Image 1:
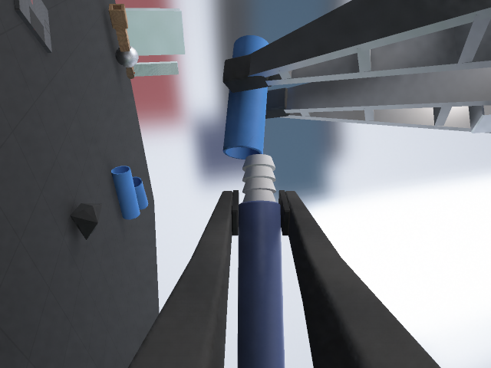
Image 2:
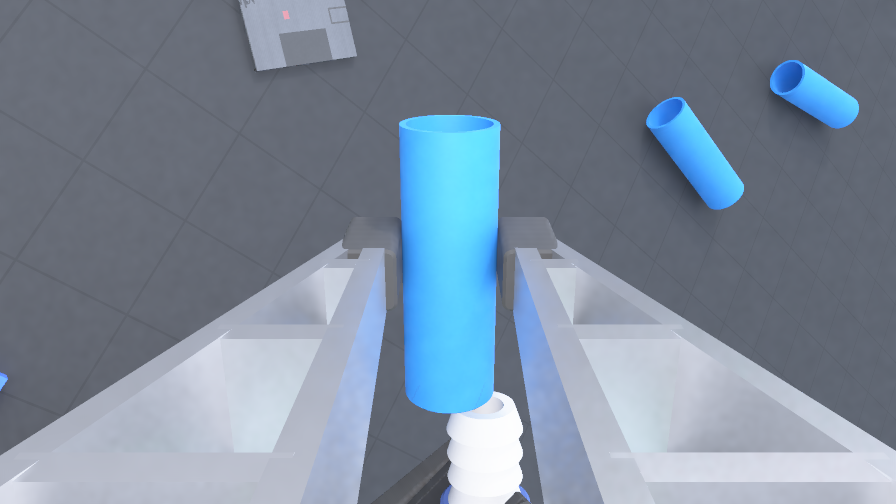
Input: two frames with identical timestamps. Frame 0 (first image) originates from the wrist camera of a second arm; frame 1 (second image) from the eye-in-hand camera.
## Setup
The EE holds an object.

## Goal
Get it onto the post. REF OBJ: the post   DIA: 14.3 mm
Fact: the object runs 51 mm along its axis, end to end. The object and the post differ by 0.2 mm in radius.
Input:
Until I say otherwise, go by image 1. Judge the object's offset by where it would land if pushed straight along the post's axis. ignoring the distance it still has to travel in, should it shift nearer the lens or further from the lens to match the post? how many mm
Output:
further from the lens, 4.2 mm
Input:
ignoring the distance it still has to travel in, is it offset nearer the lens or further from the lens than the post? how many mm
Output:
nearer the lens, 4.2 mm
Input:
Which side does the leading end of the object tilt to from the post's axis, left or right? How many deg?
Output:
4.5° left
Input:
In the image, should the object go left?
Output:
No
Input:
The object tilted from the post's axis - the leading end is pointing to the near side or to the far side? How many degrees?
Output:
0.7° to the far side
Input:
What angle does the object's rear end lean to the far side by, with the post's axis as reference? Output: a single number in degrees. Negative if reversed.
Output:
-0.7
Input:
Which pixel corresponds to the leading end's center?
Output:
(242,153)
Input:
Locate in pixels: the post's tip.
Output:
(258,158)
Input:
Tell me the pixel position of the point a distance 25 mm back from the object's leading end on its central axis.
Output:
(247,99)
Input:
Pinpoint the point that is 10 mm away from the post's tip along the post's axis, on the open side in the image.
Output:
(258,136)
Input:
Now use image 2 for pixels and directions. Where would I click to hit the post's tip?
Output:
(484,404)
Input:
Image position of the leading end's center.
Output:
(449,389)
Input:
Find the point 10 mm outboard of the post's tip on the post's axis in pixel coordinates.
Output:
(484,354)
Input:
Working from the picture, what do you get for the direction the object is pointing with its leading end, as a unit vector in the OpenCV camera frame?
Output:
[0.00, 0.94, 0.35]
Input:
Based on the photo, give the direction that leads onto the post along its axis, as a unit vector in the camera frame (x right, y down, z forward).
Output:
[0.02, 0.96, 0.28]
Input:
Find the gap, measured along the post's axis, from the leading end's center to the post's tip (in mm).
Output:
0.8
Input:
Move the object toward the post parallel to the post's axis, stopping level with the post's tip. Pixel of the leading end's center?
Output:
(449,393)
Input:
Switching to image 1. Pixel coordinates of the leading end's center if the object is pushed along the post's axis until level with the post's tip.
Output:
(242,155)
